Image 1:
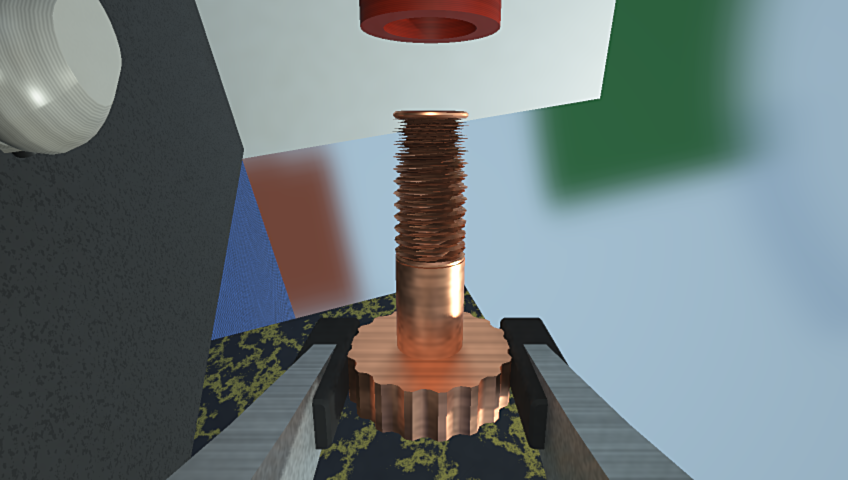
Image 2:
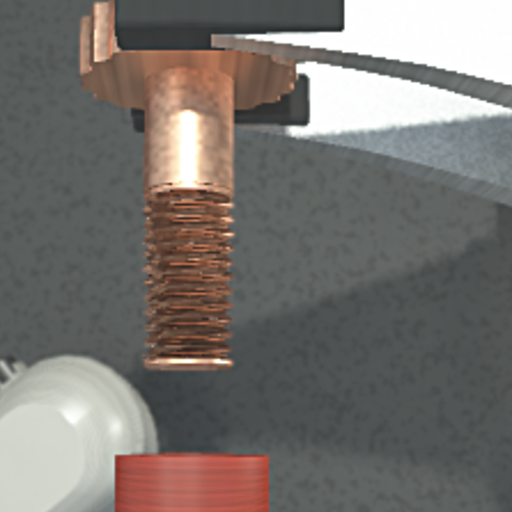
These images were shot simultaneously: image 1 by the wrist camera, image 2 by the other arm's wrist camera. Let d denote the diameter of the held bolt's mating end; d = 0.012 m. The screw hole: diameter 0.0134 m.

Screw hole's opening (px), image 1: (430, 29)
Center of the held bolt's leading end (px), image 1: (430, 111)
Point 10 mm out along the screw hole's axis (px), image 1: (430, 101)
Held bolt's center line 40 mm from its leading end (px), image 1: (429, 346)
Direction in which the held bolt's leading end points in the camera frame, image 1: [0.00, -0.97, -0.25]
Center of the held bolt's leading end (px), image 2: (188, 367)
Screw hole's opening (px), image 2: (191, 455)
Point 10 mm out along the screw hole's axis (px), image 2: (192, 378)
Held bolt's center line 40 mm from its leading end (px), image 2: (188, 75)
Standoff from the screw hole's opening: 11.4 mm
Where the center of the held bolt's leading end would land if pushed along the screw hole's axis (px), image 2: (187, 455)
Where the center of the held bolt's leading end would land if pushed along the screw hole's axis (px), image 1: (430, 30)
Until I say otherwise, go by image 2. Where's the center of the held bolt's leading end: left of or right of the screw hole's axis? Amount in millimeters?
Left, 0.5 mm
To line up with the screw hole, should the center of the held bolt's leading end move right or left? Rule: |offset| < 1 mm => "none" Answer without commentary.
none
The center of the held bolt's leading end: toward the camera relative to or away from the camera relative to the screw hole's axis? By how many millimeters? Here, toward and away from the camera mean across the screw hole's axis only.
Toward, 0.1 mm
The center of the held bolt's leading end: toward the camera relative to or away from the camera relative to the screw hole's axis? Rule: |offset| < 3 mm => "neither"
neither
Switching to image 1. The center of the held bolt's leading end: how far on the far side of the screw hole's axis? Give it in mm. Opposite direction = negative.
0.5
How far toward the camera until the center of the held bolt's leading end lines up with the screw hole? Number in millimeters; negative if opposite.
0.5
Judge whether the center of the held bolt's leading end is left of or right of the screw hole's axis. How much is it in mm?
Right, 0.1 mm
